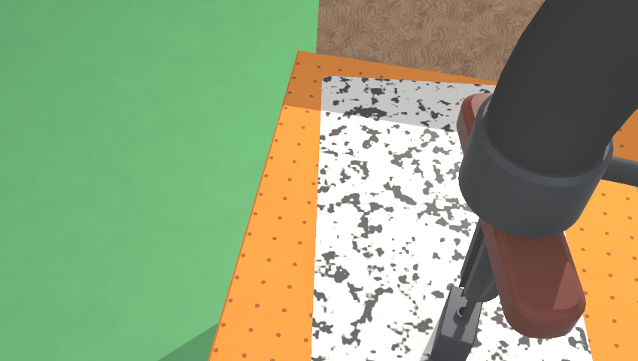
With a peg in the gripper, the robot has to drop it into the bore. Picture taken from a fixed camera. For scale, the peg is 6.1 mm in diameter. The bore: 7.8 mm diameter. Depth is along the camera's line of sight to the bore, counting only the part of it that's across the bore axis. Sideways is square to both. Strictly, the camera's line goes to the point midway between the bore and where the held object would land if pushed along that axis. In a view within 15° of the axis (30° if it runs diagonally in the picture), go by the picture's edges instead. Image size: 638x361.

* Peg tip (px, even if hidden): (465, 317)
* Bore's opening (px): (464, 311)
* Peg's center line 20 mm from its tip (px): (471, 303)
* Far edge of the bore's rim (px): (466, 307)
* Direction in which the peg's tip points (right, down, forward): [-0.06, 0.63, 0.77]
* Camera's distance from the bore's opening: 54.7 cm
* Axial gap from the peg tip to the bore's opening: 0.4 mm
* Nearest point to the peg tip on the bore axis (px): (464, 311)
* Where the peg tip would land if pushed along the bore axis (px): (465, 317)

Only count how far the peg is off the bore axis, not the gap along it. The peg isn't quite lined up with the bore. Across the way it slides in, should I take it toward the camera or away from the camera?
away

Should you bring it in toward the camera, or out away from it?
Out away from it

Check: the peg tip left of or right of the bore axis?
Right
